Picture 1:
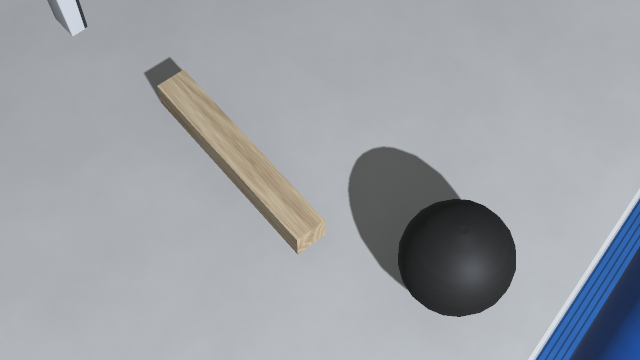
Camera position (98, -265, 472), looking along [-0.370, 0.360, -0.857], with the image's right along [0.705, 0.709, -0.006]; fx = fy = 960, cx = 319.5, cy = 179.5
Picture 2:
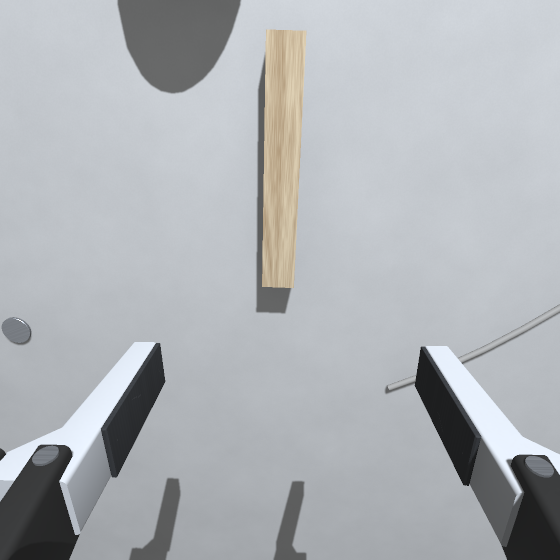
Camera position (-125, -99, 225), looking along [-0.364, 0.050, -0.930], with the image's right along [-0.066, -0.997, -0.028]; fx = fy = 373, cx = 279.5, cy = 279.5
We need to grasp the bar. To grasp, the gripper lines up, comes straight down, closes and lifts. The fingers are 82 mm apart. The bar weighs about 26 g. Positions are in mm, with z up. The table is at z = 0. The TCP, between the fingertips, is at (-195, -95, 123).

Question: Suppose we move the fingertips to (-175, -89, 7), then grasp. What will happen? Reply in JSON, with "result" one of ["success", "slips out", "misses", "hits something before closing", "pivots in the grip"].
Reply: {"result": "success"}

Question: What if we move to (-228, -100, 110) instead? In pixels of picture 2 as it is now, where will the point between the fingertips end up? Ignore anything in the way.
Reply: (308, 416)

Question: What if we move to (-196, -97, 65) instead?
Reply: (295, 294)
